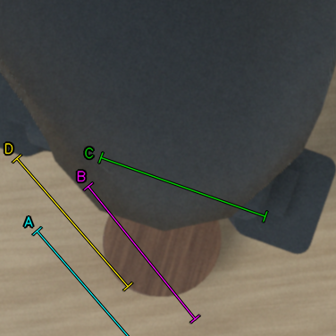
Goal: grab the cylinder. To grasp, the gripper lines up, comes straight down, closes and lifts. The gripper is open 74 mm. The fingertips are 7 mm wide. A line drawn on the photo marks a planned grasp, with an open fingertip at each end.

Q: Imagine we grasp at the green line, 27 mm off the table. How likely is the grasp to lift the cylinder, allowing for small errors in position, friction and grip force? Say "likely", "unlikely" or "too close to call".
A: unlikely
